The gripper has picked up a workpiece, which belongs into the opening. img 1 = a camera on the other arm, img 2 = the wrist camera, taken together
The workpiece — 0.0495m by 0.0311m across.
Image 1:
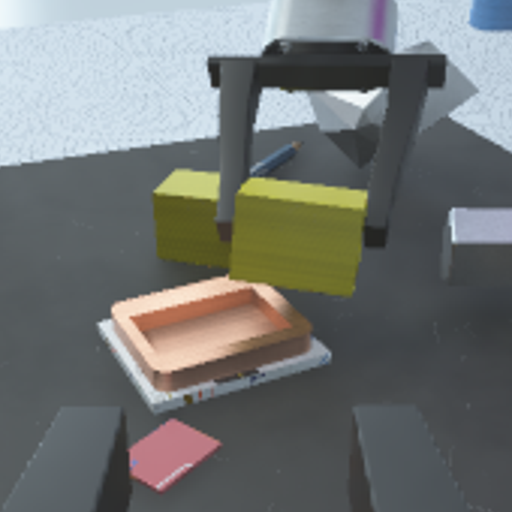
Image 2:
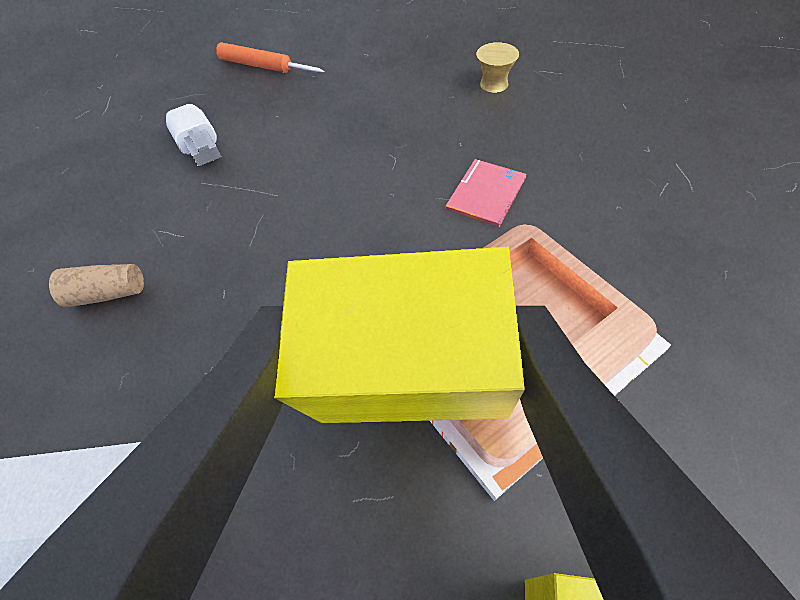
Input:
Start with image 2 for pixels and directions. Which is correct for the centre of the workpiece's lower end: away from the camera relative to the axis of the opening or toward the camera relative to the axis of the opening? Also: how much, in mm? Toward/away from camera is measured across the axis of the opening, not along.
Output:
toward, 27 mm
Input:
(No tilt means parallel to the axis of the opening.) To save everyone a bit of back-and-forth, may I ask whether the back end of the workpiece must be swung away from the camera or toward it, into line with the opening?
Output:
Away
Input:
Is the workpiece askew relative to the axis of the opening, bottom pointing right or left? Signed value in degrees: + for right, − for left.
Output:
2.2
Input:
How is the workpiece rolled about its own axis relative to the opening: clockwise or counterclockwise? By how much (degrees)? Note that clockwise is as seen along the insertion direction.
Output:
clockwise, 37.3°
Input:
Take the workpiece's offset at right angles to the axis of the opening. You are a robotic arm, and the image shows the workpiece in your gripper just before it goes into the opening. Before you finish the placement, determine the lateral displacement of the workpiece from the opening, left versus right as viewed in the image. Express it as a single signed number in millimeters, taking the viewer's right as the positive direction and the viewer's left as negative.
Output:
-27 mm
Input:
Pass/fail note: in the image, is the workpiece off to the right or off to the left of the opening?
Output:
Off to the left
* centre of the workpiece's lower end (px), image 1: x=295, y=277
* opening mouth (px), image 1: x=209, y=321
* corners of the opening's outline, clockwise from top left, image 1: x=128, y=317, x=251, y=286, x=293, y=326, x=162, y=362
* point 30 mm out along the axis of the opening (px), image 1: x=206, y=254
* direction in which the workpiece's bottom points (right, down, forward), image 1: [-0.08, 0.89, 0.45]
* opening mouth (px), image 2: x=511, y=315
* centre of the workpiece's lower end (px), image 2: x=412, y=363
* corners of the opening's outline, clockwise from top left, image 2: x=406, y=322, x=531, y=237, x=618, y=307, x=486, y=412
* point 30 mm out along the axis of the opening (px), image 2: x=527, y=256
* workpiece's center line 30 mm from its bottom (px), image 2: x=398, y=327
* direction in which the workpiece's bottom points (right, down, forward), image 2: [0.12, 0.39, 0.91]
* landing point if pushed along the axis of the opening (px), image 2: x=413, y=380
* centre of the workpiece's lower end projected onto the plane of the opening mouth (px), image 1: x=294, y=301
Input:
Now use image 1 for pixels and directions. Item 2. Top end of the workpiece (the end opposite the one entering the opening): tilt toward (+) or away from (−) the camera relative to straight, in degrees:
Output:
-9.0°
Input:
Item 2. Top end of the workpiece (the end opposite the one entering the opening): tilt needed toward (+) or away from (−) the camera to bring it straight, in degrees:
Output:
9.0°
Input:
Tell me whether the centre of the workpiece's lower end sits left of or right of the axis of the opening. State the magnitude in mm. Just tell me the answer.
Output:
right, 35 mm
